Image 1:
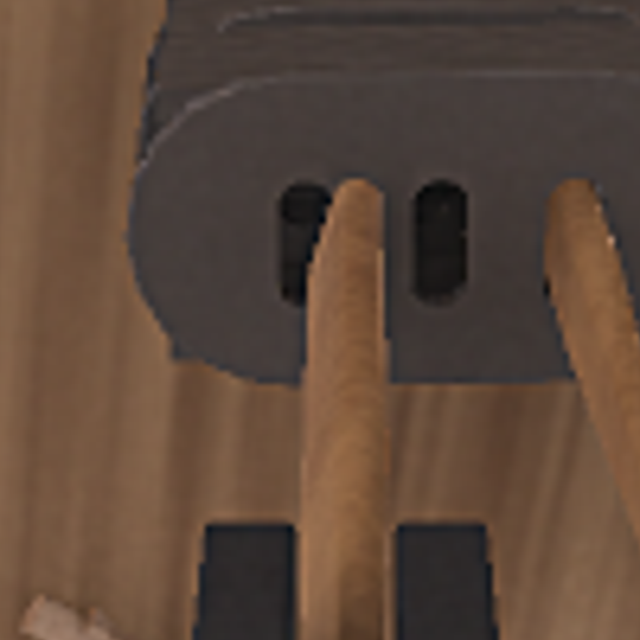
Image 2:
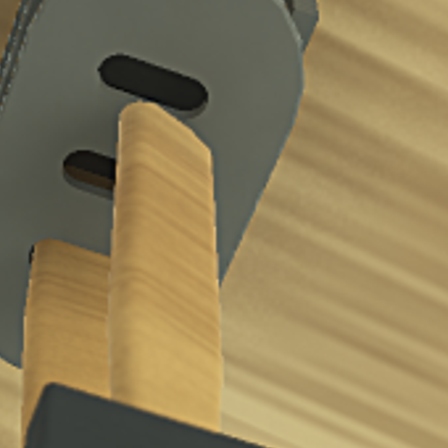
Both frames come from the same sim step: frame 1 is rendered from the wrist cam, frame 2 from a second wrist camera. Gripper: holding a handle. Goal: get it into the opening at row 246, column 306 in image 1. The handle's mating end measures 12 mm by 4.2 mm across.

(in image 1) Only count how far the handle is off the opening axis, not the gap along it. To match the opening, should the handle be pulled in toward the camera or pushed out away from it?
Pushed out
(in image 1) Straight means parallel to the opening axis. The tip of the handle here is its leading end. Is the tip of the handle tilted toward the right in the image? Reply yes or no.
yes
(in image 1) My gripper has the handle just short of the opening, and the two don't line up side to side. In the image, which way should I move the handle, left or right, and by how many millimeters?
Left, 3.8 mm
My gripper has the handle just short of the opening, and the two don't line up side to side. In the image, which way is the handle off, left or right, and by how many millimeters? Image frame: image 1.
Right, 3.8 mm
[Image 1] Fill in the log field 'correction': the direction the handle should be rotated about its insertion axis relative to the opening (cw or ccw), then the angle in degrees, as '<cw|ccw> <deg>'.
ccw 18
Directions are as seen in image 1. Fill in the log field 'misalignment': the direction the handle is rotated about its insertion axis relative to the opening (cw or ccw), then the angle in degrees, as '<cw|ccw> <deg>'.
cw 18
